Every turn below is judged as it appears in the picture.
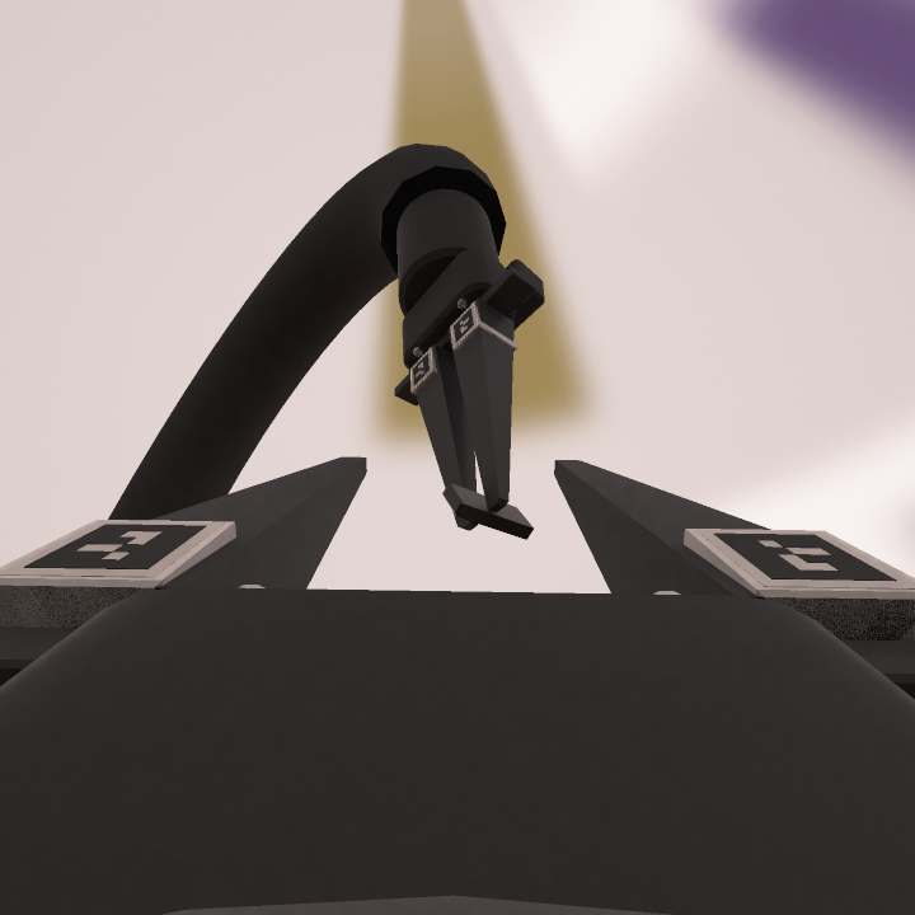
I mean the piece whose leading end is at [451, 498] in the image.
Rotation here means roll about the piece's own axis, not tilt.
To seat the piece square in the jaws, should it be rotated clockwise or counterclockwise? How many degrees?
27.0° clockwise
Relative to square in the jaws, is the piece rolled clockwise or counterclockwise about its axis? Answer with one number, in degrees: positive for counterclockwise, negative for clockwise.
27.0
